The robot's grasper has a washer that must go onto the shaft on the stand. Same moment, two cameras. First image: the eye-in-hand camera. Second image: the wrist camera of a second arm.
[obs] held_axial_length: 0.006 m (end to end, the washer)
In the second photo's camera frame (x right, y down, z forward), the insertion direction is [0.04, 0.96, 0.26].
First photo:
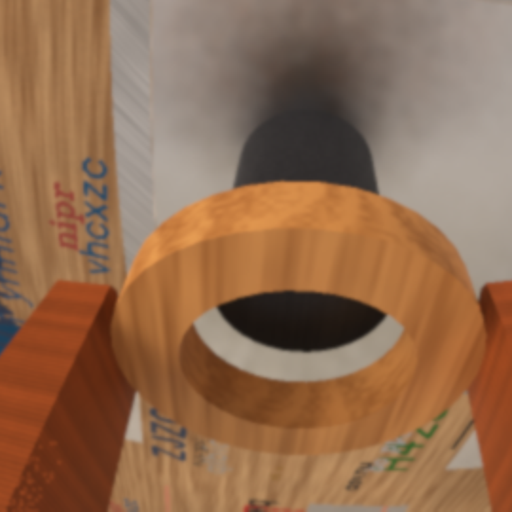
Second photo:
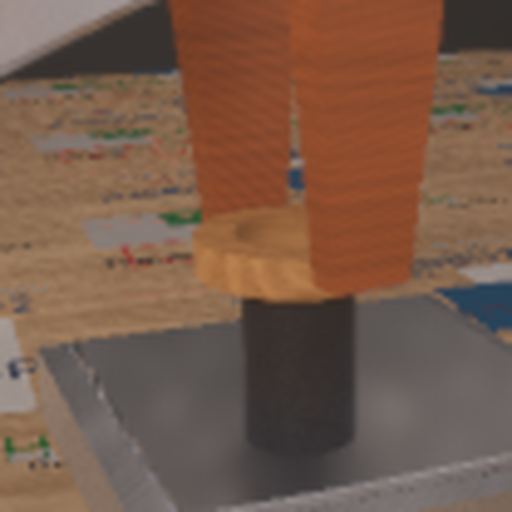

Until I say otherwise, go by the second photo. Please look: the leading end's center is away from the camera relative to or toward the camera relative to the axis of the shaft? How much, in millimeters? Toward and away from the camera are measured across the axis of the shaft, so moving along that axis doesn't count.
Toward, 0.5 mm
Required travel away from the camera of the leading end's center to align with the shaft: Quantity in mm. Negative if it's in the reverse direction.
0.5
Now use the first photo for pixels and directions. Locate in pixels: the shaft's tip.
[303, 296]
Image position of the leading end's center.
[298, 320]
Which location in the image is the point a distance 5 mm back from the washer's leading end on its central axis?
[297, 359]
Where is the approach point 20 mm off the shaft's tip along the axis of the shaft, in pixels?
[299, 467]
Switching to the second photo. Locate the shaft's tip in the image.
[298, 290]
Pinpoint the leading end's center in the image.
[297, 268]
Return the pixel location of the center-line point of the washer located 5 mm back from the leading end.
[297, 238]
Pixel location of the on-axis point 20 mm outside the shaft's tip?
[296, 168]
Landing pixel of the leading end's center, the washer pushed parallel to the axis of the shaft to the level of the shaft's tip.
[298, 290]
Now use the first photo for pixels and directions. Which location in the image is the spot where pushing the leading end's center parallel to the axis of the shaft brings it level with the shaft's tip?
[299, 294]
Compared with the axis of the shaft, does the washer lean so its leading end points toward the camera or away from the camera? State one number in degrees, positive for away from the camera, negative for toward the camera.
0
